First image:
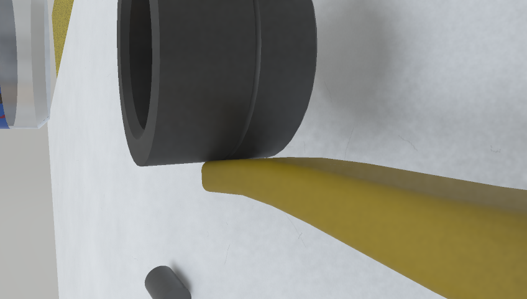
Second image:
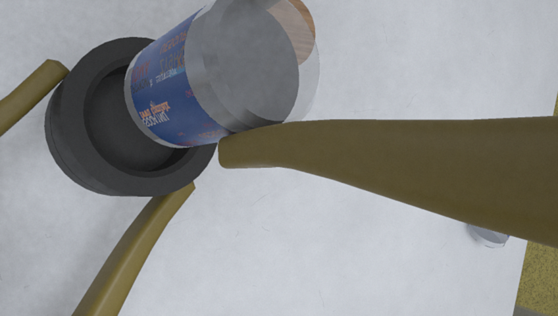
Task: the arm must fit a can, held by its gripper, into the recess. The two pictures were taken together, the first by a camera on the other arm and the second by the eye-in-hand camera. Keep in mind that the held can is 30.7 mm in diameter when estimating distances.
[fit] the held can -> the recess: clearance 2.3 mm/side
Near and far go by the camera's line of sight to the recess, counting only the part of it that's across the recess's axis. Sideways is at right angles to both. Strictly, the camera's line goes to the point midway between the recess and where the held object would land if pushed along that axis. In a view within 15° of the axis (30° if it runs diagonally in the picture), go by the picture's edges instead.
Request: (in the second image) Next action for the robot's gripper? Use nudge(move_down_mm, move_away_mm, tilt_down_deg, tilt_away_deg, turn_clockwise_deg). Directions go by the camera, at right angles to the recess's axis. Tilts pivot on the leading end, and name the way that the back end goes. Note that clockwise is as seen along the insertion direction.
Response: nudge(2.5, -3.1, -1, -2, 0)

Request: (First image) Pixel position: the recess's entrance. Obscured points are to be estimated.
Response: x=133, y=51

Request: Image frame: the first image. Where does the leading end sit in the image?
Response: x=47, y=56

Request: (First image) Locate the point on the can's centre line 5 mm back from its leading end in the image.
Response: x=20, y=54

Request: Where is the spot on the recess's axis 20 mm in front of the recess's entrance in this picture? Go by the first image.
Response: x=30, y=45

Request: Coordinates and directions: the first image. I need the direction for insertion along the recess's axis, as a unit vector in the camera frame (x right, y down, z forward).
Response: [0.89, -0.05, 0.45]

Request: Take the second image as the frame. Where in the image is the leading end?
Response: x=174, y=96

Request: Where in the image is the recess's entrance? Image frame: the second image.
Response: x=149, y=116

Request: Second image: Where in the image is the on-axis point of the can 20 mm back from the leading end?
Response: x=208, y=82

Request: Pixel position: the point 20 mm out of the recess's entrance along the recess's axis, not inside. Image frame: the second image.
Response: x=173, y=106

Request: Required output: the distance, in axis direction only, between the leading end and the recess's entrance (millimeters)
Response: 17.0 mm

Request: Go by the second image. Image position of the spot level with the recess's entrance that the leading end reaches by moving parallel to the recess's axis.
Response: x=154, y=105

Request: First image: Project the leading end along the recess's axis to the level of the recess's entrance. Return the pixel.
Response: x=130, y=60
